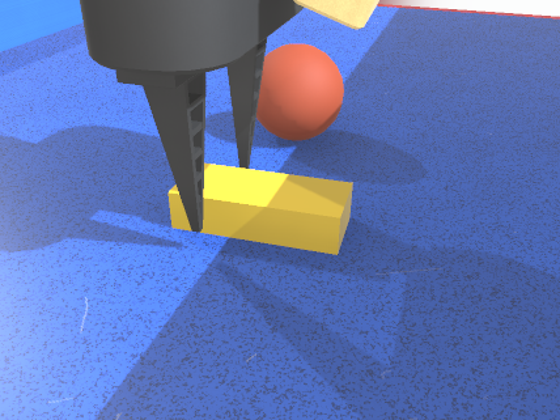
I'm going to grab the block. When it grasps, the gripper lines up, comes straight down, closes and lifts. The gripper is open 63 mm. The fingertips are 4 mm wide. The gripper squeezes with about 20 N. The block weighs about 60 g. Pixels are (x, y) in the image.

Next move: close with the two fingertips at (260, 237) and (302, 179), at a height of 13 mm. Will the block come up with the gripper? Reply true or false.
true
